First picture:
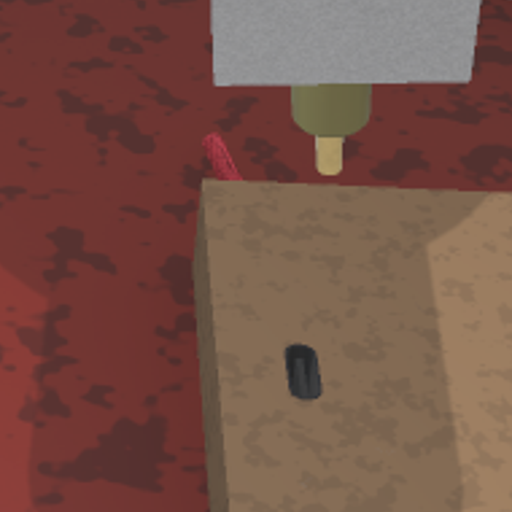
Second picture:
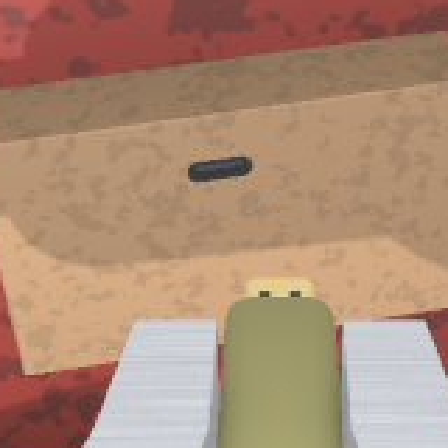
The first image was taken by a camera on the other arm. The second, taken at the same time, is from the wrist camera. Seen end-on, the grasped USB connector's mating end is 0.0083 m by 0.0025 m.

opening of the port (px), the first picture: [303, 371]
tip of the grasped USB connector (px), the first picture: [328, 148]
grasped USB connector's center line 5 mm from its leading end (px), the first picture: [329, 111]
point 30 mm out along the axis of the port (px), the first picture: [339, 136]
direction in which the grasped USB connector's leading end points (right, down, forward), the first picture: [0.06, 0.70, 0.71]
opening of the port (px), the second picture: [220, 169]
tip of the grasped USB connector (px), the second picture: [279, 286]
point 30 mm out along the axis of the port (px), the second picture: [255, 313]
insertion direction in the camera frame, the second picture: [-0.18, -0.58, 0.80]
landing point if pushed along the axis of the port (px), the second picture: [246, 164]
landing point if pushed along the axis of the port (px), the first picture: [298, 349]
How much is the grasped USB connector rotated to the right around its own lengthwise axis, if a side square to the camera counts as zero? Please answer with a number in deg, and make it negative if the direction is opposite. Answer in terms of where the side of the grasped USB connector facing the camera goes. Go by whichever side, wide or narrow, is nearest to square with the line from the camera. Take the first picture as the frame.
3.2
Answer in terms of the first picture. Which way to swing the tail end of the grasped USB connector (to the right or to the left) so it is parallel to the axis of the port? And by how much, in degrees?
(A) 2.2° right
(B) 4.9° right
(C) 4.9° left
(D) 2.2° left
B
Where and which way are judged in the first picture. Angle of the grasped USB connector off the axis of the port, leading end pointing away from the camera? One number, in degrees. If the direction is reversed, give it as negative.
11.2
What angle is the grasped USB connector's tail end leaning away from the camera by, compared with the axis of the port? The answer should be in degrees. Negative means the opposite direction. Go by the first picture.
-11.2
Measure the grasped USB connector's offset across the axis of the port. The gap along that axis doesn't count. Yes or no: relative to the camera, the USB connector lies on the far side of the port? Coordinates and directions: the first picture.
Yes
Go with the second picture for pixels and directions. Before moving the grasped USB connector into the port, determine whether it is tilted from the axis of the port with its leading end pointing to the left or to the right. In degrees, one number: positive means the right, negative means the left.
9.0
